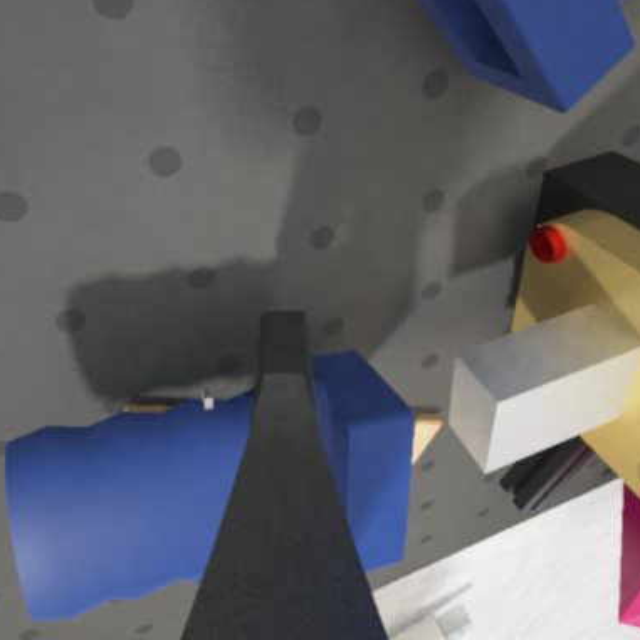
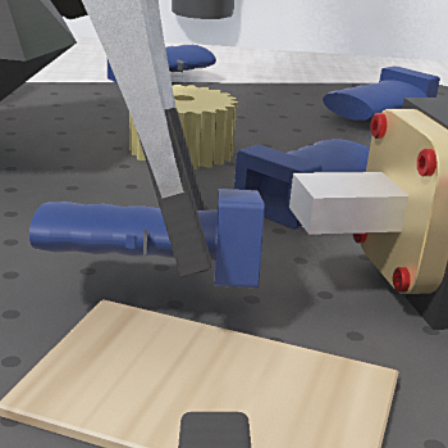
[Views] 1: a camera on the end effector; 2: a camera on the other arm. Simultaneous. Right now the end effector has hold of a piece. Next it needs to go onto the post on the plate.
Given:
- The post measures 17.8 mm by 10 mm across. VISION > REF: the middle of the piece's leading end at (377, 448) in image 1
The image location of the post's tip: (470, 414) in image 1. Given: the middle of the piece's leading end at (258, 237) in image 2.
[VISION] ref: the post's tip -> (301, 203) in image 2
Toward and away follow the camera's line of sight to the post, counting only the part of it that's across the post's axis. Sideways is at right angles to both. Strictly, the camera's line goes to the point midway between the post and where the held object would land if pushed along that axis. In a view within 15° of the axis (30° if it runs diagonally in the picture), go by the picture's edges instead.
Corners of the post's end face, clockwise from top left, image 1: (455, 353), (497, 403), (485, 473), (448, 423)
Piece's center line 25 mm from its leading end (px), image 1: (235, 483)
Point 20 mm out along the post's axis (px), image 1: (354, 460)
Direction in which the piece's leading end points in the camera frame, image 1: [0.95, -0.10, 0.29]
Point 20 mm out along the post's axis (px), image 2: (227, 204)
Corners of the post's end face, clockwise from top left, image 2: (293, 173), (314, 198), (308, 234), (289, 207)
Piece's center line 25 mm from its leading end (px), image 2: (160, 231)
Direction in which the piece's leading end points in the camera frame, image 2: [1.00, 0.05, 0.00]
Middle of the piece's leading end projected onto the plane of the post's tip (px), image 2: (308, 235)
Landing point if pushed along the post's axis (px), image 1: (447, 421)
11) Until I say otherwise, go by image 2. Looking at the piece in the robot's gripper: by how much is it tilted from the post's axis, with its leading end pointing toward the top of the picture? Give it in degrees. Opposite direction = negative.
-5
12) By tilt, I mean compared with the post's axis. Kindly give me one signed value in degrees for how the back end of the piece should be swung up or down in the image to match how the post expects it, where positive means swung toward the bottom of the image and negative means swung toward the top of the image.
+5°
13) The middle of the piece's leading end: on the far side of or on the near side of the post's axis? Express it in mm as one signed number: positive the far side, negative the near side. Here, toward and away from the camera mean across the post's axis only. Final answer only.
-5.9
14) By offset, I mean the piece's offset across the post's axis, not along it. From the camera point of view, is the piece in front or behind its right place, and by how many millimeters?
In front, 5.9 mm
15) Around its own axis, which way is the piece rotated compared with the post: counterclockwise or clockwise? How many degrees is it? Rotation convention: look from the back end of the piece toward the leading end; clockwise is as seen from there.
Counterclockwise, 15 deg
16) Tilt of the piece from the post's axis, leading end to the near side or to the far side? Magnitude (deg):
Near side, 11 deg
